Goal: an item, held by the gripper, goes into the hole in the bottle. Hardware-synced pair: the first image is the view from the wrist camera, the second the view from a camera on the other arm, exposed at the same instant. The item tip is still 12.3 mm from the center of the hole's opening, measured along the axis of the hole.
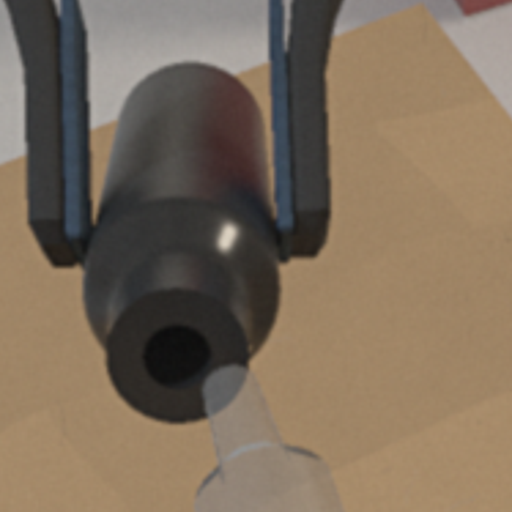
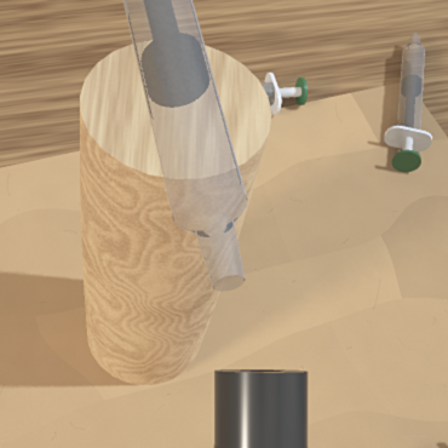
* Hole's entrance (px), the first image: (177, 357)
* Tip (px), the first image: (229, 386)
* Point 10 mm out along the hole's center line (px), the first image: (175, 398)
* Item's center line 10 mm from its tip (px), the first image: (256, 471)
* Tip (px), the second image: (228, 283)
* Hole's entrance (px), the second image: (260, 370)
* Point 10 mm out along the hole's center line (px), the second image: (261, 300)
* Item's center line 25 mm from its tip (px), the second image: (192, 141)
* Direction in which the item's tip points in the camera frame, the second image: [0.18, 0.90, -0.40]
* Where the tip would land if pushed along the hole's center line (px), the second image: (228, 371)
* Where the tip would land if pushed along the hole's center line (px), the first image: (229, 335)
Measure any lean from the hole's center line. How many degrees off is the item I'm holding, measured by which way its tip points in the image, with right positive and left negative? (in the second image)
13.4°
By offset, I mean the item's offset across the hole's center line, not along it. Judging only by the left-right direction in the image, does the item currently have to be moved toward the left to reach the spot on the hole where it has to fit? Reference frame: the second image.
No
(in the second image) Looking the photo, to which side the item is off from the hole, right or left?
Left
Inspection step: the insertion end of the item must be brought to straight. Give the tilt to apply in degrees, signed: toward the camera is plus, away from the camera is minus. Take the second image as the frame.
-22.6°
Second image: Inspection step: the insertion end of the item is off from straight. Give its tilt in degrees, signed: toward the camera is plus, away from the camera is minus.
22.6°
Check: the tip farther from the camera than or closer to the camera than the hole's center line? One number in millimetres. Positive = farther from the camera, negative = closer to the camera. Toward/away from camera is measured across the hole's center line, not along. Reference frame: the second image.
-2
